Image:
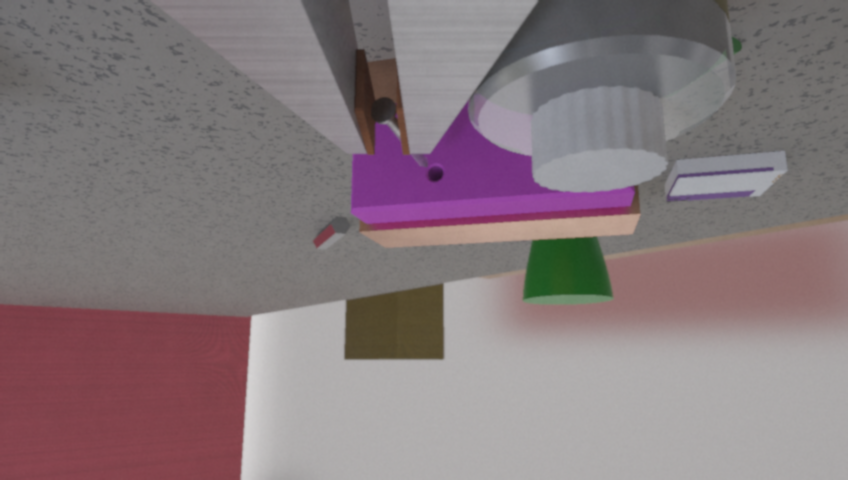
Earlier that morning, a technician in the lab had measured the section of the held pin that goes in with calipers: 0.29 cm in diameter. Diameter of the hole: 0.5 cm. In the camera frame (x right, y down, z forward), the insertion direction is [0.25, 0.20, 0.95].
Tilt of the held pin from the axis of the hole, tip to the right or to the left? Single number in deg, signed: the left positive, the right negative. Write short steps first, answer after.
Tip at (427, 166)
30 mm back along its center line: (395, 125)
If it were straight, that would be at (395, 125)
The difference has a component of 0.1 px to the left
At about 3.88 px/mm, that's 0.1 / 3.88 = 0.0 mm
Its rear end leans asin(0.0 / 30) = 0° that way
Answer: 0
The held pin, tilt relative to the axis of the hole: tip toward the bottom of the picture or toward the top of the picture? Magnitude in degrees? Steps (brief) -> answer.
Tip at (427, 166)
30 mm back along its center line: (395, 125)
If it were straight, that would be at (395, 125)
The difference has a component of 0.6 px toward the top of the picture
At about 3.79 px/mm, that's 0.6 / 3.79 = 0.2 mm
Its rear end leans asin(0.2 / 30) = 0° that way
Answer: 0 degrees
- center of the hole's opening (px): (435, 172)
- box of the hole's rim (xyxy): [427, 165, 442, 180]
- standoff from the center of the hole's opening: 6.0 mm
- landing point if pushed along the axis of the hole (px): (432, 173)
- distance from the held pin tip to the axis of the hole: 1.0 mm
